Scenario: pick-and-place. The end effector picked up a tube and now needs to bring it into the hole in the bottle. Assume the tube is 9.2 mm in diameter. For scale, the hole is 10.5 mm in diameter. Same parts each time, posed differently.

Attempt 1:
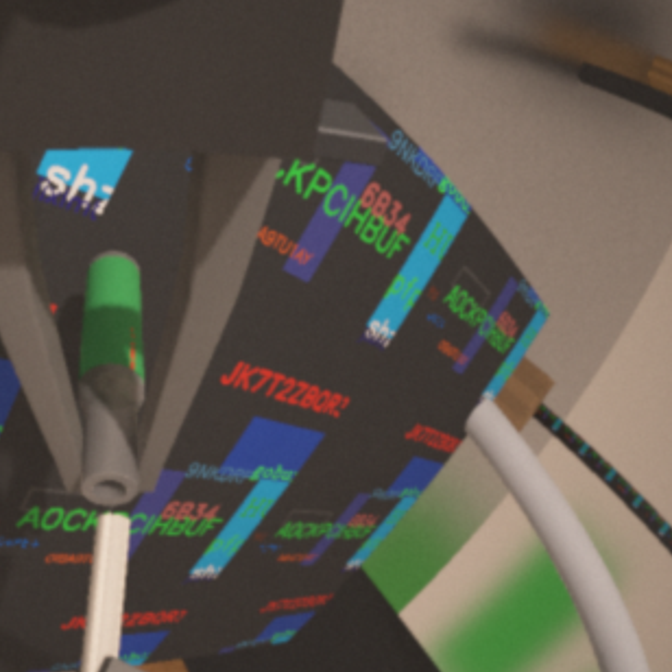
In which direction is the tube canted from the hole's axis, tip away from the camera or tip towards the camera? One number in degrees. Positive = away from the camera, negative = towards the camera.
-9.8
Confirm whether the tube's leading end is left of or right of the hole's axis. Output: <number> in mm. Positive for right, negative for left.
1
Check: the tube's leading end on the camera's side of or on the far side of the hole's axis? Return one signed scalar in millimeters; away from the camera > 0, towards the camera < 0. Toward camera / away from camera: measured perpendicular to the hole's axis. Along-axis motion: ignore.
-1

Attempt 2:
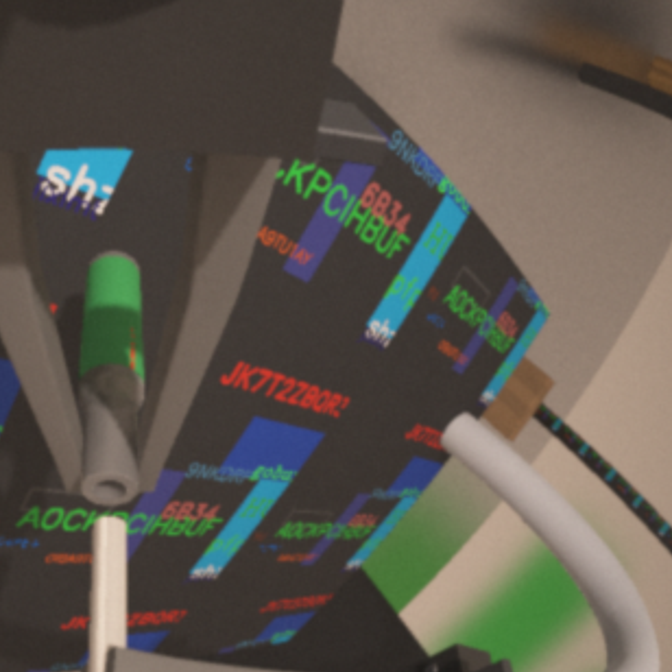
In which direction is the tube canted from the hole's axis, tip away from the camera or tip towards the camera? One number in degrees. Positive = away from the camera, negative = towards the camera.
-0.4
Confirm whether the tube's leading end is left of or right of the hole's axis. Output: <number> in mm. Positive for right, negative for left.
0
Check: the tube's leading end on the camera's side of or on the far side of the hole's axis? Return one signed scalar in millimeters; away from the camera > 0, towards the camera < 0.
0

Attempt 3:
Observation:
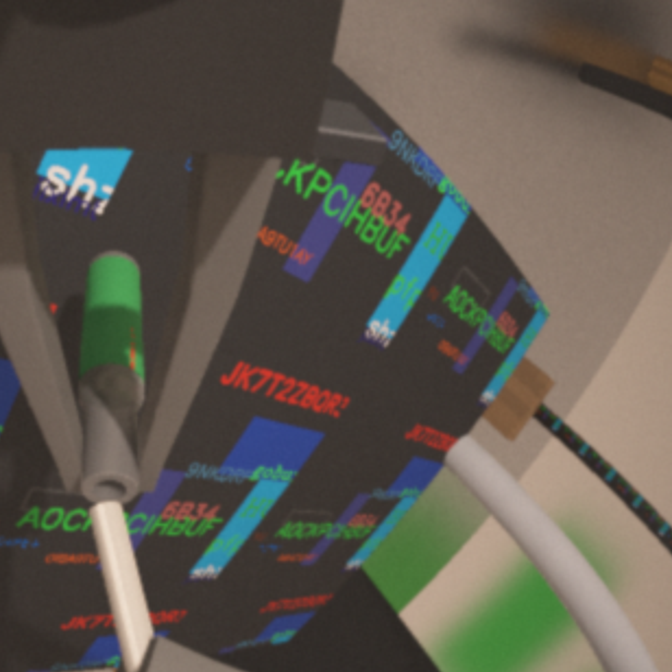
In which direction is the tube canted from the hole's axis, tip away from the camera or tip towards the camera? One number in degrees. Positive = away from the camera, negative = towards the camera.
-9.8
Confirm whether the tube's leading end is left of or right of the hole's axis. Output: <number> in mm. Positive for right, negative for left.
-1
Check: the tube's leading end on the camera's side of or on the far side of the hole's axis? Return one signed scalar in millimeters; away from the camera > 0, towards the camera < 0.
-1

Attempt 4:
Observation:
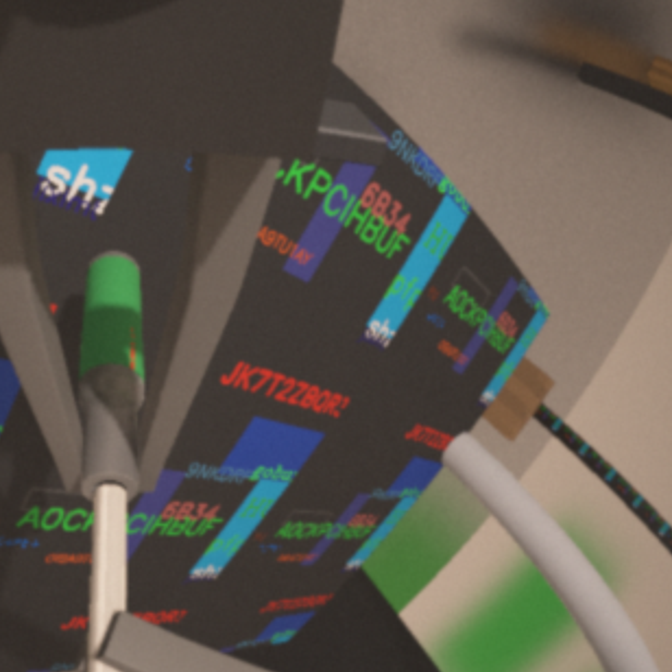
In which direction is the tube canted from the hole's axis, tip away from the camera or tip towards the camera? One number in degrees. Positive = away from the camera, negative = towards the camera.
-1.2
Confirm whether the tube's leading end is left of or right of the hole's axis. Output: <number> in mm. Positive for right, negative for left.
0
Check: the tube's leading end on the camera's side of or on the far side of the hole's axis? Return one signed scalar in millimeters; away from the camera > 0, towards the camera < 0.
0

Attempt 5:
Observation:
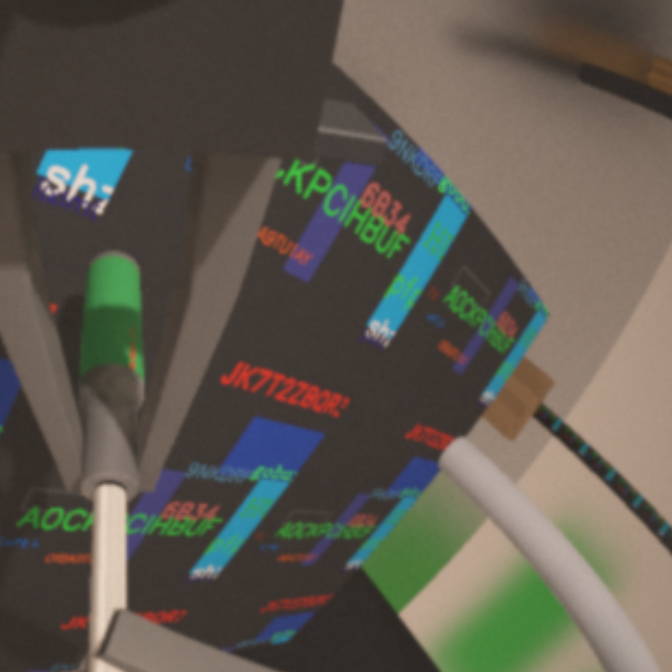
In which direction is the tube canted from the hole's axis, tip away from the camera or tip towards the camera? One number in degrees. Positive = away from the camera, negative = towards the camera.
0.0
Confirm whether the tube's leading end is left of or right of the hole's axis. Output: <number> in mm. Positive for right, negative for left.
0
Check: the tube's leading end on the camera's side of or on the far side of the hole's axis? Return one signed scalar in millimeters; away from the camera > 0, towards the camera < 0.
0

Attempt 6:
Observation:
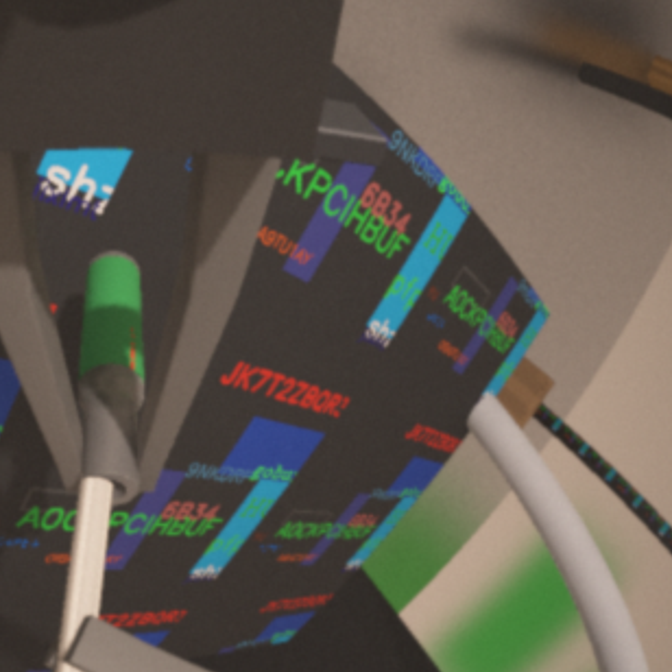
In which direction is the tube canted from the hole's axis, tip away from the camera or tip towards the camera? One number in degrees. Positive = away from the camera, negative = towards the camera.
-10.6
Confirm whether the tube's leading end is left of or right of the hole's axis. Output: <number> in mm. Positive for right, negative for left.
-4
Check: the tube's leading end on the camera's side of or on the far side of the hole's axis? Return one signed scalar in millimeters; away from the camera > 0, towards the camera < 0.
-4

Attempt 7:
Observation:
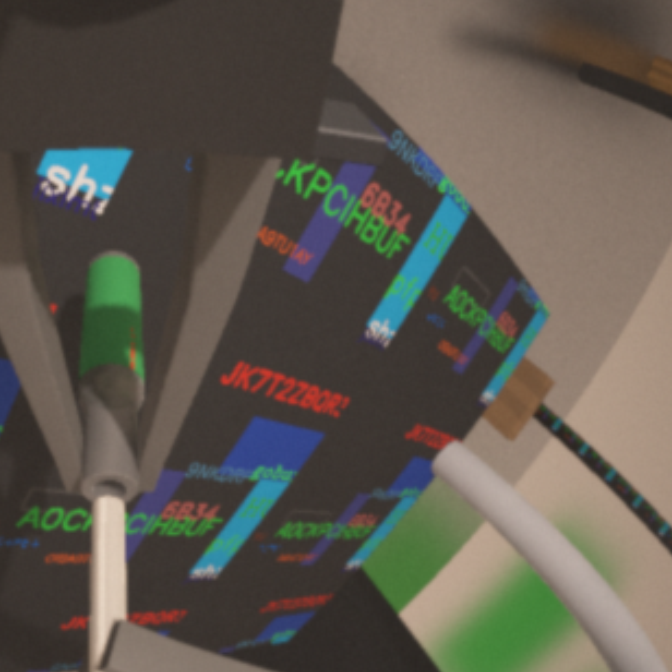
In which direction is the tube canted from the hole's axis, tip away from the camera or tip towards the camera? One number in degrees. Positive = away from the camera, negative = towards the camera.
2.3
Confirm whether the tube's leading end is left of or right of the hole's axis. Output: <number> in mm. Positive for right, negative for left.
0
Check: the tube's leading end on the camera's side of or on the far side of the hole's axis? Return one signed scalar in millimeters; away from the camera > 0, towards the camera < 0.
0

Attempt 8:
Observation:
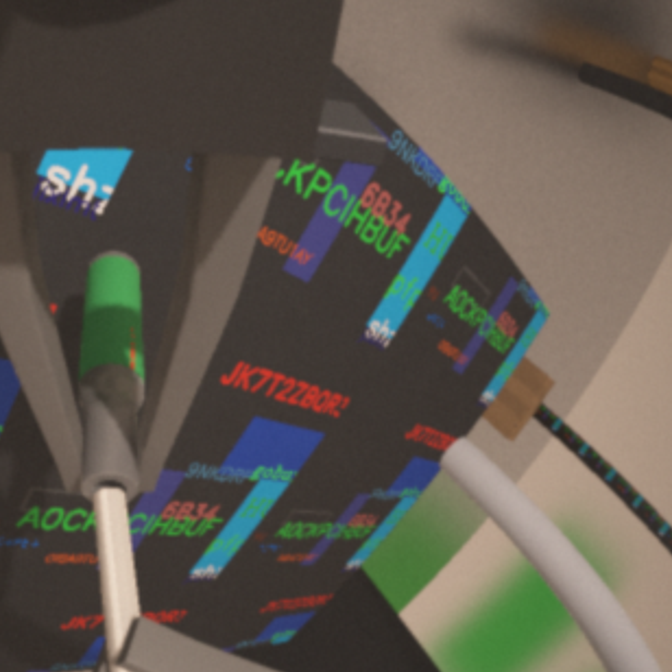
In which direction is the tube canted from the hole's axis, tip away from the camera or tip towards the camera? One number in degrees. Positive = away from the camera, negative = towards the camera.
-3.1
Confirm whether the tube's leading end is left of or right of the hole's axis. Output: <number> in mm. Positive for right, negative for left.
0
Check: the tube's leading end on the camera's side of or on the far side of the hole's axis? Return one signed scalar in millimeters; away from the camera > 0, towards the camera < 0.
-1
